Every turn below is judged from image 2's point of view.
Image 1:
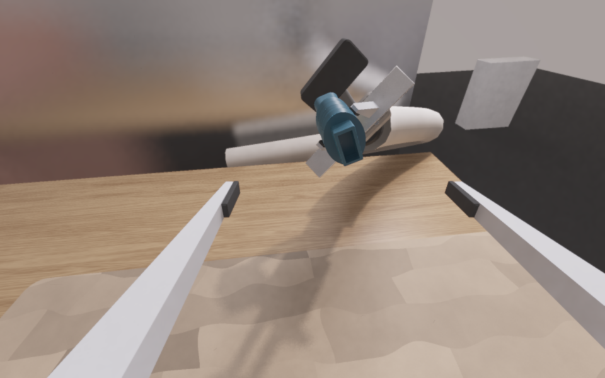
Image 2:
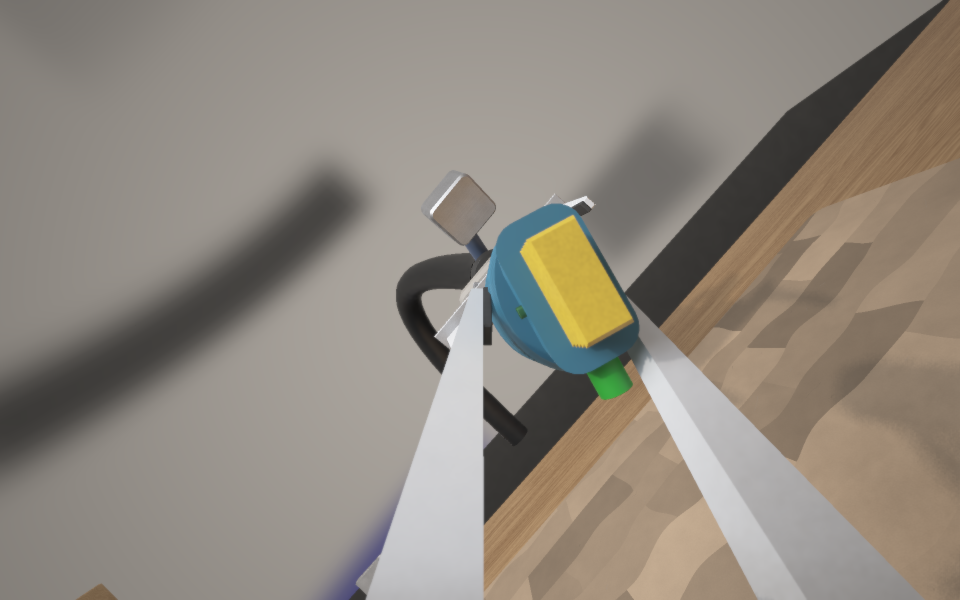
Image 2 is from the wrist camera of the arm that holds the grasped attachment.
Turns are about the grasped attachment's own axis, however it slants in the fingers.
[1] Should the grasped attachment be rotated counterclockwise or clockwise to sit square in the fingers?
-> clockwise
